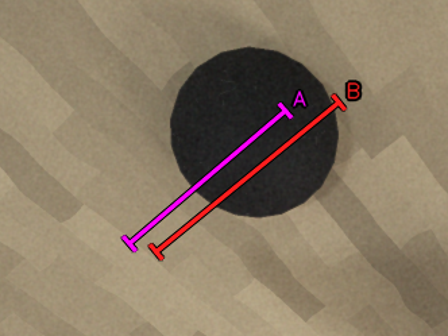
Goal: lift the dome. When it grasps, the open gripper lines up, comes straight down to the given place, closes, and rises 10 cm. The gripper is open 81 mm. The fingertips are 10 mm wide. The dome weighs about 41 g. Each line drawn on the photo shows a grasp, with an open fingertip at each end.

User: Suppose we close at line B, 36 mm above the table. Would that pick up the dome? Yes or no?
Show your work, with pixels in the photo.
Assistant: Open fingertips: (156, 251) and (338, 102)
Way in: clear.
Between the pads: nothing. They close 4 mm short of it.
Answer: No
